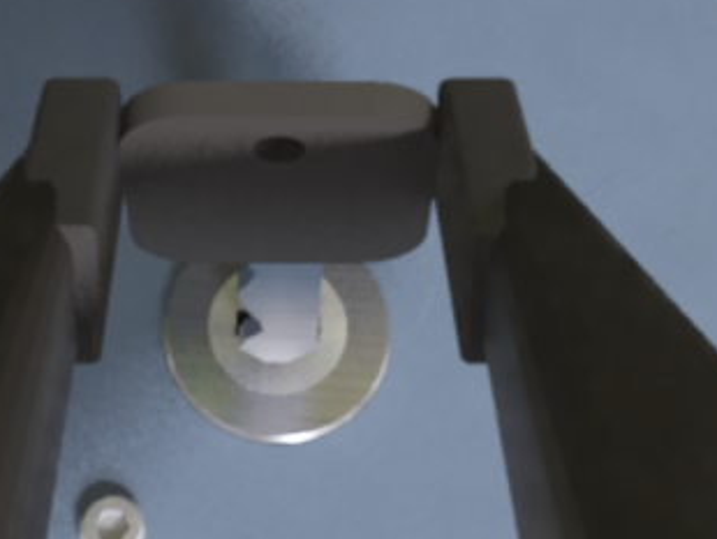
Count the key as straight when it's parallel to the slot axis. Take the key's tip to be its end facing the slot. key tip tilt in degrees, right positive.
2
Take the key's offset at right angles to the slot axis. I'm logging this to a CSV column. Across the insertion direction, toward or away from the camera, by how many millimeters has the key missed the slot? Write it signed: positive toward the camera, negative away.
3.4
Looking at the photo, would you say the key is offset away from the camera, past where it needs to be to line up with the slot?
No
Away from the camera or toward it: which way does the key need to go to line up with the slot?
away
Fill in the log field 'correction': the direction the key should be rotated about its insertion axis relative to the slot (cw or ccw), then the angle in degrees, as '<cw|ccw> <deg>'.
cw 4
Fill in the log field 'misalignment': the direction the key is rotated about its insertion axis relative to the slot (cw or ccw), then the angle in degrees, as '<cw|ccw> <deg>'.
ccw 4
